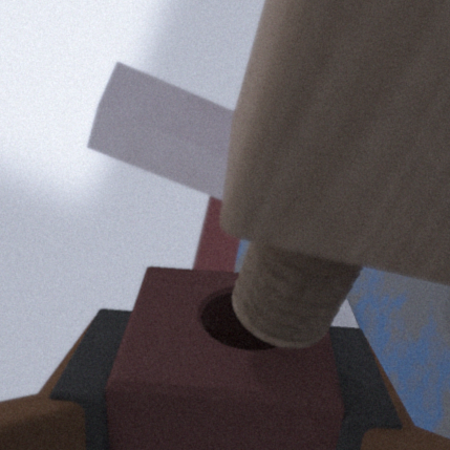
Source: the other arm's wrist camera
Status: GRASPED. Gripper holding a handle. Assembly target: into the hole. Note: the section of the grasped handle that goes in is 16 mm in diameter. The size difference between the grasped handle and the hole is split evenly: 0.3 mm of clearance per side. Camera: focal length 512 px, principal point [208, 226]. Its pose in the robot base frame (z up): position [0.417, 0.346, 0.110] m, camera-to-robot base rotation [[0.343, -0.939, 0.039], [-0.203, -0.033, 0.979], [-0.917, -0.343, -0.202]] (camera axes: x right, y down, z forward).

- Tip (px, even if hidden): [279, 308]
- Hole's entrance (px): [249, 315]
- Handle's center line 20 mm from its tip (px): [325, 208]
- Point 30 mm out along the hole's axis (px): [263, 151]
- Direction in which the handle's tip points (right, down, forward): [-0.21, 0.75, 0.62]
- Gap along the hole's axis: 7 mm
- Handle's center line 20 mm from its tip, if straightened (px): [294, 190]
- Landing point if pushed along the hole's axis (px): [275, 345]

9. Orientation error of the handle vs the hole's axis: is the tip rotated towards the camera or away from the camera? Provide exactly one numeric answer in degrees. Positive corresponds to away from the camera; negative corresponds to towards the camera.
10

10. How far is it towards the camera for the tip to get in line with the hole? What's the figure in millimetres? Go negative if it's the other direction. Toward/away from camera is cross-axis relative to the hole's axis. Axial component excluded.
-7

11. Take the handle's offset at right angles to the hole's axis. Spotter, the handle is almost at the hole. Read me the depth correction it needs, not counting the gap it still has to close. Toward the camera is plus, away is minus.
-7 mm

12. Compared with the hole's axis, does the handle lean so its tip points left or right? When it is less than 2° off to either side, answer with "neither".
Left

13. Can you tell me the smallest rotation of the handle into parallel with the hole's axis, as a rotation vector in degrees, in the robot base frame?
[-8, -7, 11]

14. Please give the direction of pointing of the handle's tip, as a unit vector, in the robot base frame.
[-0.75, 0.63, -0.19]

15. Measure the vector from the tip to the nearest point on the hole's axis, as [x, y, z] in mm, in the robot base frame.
[2.5, 7.4, 3.3]
